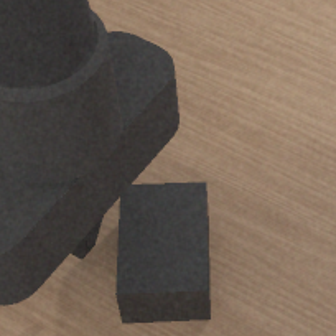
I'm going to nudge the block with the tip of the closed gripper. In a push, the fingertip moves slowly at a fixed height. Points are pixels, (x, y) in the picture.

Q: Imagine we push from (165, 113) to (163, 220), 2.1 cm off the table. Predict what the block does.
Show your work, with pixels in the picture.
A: In the picture, it goes mostly down.
The center of mass is at (165, 251). Projected to the push's height, it's at (163, 242).
The push's line passes through the center of mass.
Pushing down, through the center of mass, slides it with almost no turn.
Answer: It slides along with almost no turn.
